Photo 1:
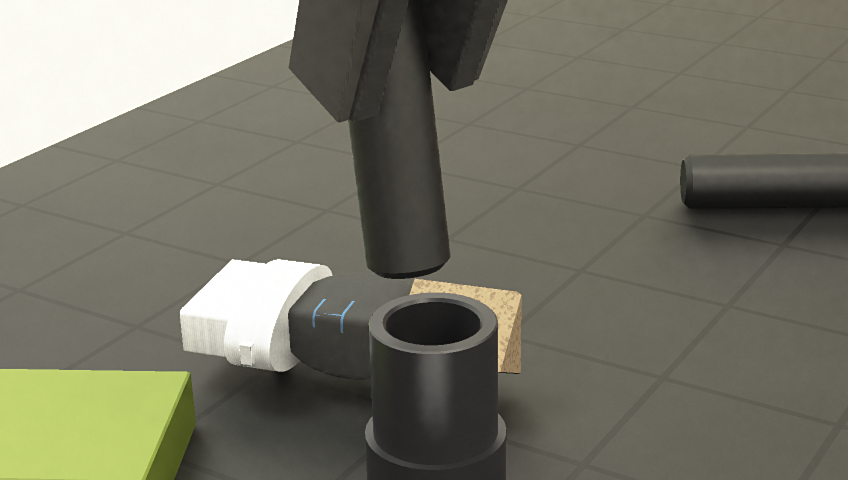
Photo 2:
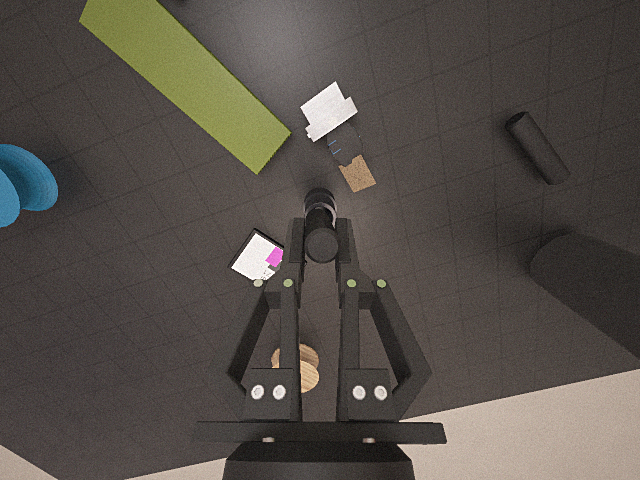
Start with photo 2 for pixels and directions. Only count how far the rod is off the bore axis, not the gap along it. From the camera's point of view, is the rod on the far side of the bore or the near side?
The near side

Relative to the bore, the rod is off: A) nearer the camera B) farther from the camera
A

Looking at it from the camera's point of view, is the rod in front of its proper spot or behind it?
front

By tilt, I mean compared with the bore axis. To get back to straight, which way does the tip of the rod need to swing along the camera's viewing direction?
Toward the camera

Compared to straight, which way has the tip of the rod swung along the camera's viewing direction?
Away from the camera

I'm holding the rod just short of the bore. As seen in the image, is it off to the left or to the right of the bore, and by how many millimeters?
To the left, 3 mm

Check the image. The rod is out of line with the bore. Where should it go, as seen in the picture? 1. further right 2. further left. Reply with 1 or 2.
1

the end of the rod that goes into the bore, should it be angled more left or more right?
right

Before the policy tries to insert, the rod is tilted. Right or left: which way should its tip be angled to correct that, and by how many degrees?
Right, 2 degrees
